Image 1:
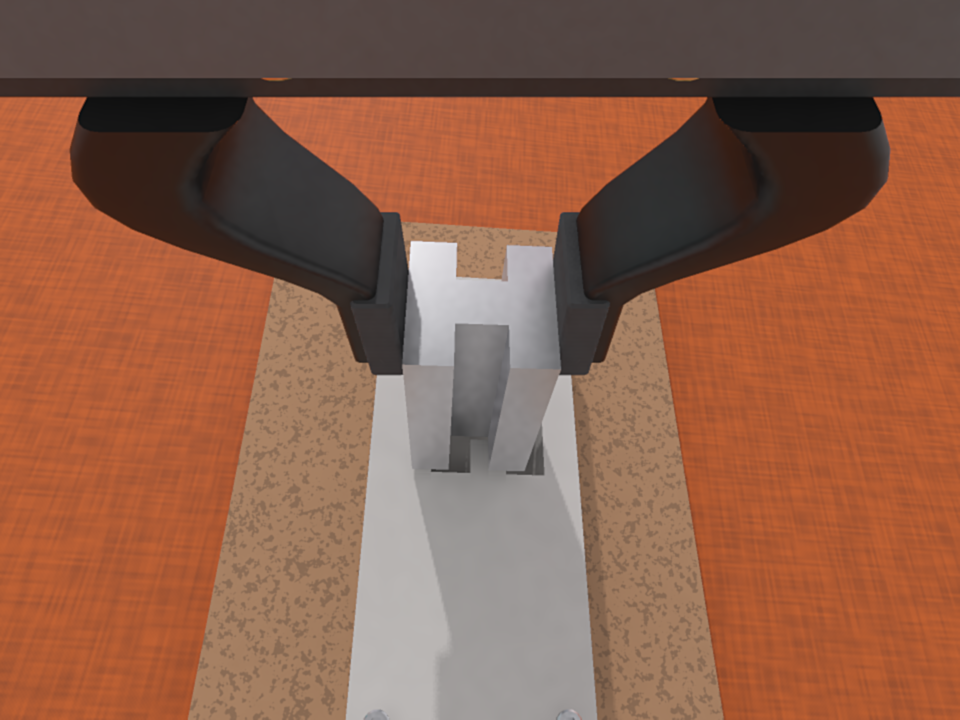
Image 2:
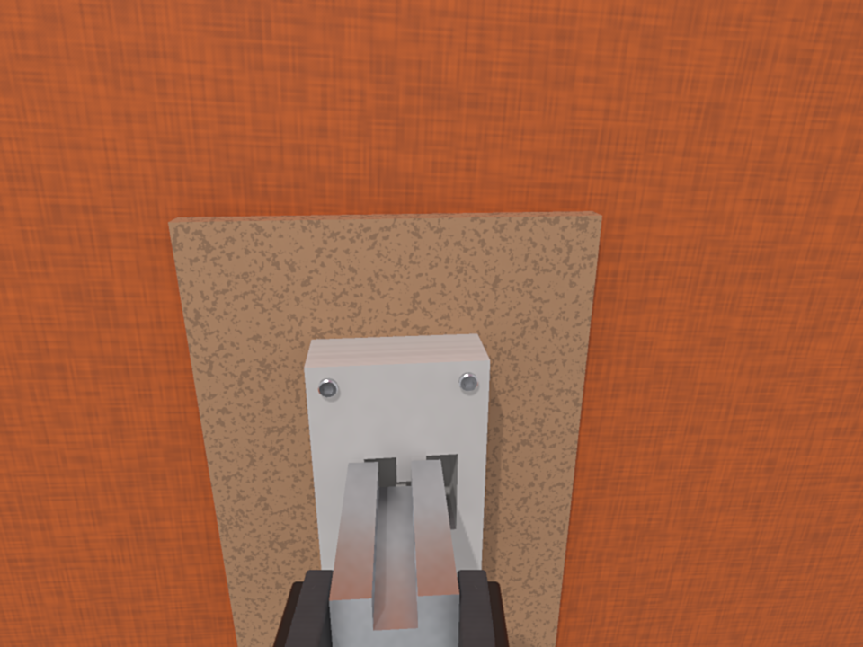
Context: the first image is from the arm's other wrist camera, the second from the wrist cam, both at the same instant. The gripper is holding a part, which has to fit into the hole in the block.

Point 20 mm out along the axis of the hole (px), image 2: (417, 548)
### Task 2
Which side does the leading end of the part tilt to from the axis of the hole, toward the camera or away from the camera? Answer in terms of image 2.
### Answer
Away
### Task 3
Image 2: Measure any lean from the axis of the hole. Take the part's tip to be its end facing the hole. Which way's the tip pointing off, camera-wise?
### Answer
Away from the camera.
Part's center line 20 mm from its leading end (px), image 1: (473, 376)
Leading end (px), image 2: (395, 500)
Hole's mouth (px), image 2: (411, 495)
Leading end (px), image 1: (468, 418)
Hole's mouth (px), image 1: (487, 420)
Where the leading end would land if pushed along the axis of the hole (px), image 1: (468, 420)
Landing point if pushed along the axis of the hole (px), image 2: (395, 497)
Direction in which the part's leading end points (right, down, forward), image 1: [-0.06, 0.50, 0.86]
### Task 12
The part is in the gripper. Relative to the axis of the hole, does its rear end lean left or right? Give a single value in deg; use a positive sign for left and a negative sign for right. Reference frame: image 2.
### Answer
2
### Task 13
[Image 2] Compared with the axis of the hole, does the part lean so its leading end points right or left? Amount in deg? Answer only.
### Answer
2 degrees right
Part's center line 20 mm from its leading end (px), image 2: (395, 552)
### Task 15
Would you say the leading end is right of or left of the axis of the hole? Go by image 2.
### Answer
Left
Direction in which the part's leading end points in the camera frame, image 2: [-0.06, -0.33, 0.94]
